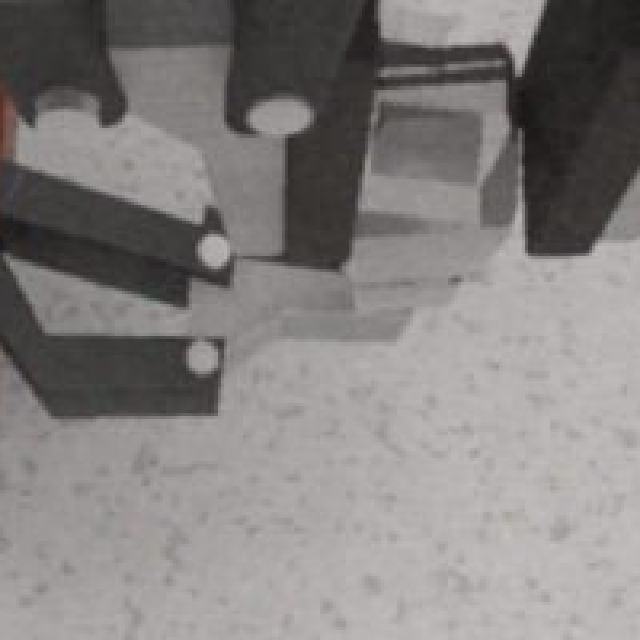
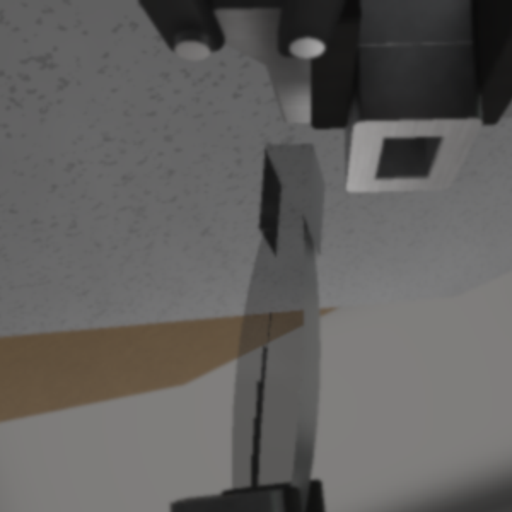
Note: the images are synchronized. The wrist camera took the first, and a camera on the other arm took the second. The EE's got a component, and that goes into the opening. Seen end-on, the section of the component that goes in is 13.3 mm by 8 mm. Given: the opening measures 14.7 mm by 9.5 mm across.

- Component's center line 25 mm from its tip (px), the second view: (286, 304)
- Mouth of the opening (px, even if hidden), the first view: (427, 143)

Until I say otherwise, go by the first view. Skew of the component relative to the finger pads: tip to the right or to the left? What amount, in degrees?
3.6° right

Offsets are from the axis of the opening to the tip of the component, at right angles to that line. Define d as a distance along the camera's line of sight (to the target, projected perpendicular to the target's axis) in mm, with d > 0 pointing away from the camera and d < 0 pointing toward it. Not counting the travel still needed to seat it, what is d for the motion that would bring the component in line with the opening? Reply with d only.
19.2

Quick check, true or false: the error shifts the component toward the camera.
True
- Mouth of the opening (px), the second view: (407, 159)
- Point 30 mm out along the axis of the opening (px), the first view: (453, 26)
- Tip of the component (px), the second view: (296, 163)
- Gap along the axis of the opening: 0.7 mm

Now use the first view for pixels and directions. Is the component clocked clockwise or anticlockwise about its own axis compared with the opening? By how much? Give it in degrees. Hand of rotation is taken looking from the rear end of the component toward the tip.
9.2° anticlockwise
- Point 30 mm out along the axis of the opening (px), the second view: (414, 329)
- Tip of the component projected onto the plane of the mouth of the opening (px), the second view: (296, 159)
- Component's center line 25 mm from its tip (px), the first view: (412, 230)
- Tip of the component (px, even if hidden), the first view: (402, 280)

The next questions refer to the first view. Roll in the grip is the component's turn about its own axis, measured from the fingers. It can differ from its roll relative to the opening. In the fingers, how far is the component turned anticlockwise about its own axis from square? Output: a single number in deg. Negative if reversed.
0.3
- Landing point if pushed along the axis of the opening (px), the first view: (401, 282)

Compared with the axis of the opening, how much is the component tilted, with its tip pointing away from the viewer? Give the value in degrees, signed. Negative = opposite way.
5.5

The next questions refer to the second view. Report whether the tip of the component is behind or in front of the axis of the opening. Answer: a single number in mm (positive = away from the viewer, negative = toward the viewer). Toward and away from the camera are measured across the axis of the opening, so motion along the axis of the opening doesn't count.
-2.6

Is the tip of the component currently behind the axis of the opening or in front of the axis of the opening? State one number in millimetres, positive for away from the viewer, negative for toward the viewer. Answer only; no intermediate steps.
-2.6

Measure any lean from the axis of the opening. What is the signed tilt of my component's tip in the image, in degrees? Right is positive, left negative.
5.3°
